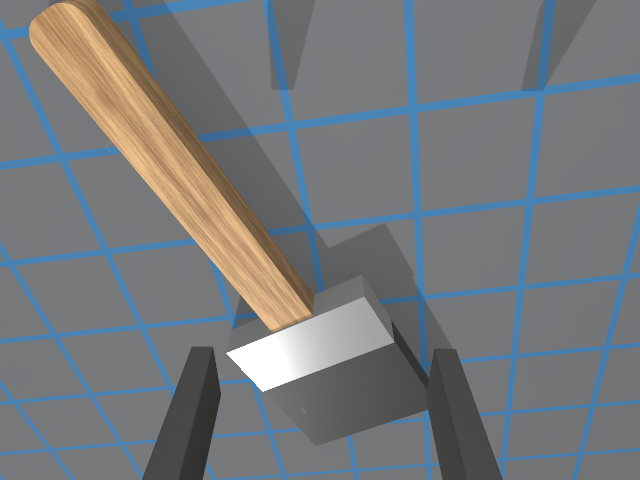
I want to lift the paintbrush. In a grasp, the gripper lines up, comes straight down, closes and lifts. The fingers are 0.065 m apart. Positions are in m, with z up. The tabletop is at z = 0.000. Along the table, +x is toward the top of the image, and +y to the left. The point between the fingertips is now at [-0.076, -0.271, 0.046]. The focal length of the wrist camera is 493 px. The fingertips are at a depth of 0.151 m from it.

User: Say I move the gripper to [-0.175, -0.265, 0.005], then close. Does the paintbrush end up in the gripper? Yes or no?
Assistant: No
